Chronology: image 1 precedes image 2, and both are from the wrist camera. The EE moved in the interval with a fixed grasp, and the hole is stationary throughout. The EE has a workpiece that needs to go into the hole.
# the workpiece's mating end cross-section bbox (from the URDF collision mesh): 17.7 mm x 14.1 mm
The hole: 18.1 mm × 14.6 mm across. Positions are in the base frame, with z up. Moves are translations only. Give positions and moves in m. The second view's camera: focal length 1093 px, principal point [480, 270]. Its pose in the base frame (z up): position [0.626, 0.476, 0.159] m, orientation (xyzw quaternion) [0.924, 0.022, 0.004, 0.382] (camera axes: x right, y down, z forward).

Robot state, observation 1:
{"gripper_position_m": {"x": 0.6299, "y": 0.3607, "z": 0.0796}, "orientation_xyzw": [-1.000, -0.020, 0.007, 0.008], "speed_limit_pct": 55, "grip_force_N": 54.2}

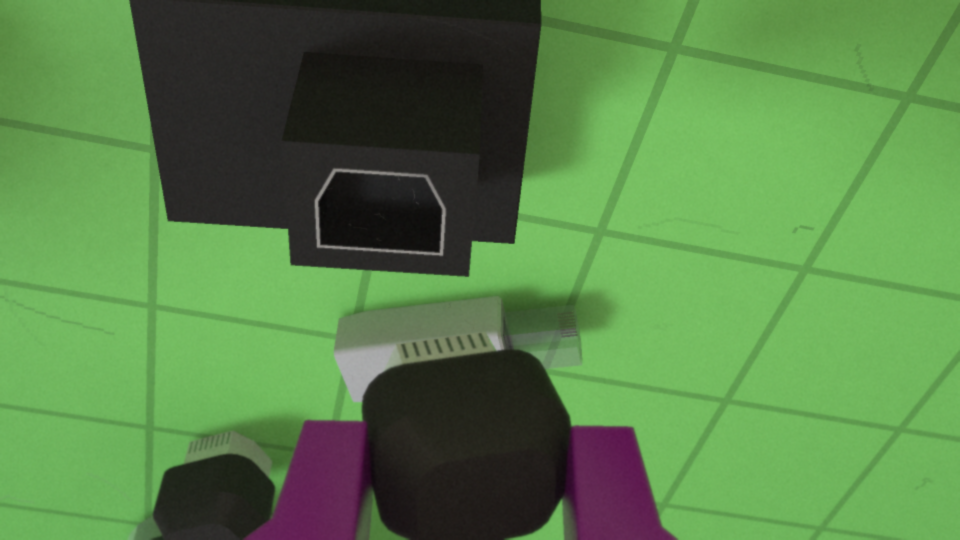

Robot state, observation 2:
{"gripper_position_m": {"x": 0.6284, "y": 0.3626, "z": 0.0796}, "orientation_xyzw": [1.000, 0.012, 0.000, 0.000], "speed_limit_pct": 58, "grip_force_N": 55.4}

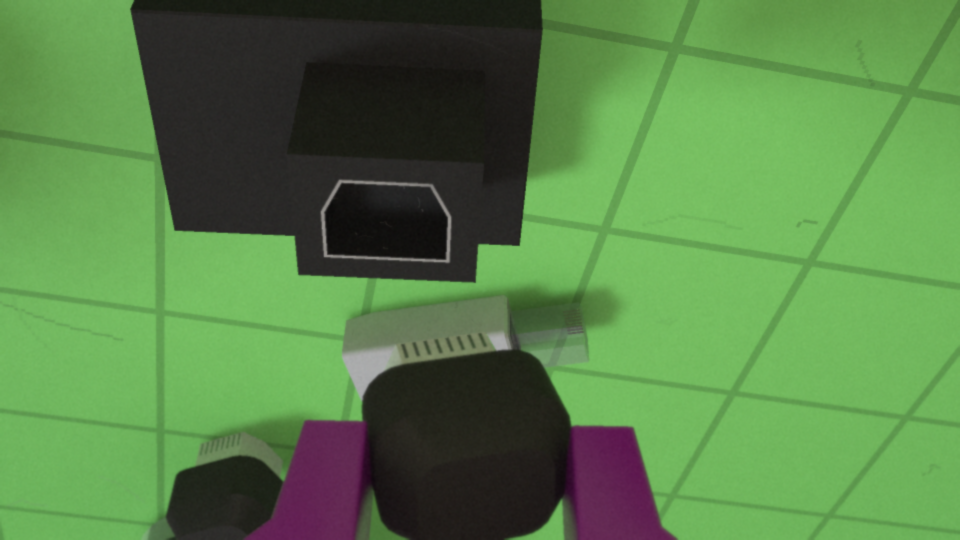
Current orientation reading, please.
[1.000, 0.012, 0.000, 0.000]
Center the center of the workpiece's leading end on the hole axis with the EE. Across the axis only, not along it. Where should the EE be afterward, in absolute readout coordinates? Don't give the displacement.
{"x": 0.6192, "y": 0.3711, "z": 0.0796}
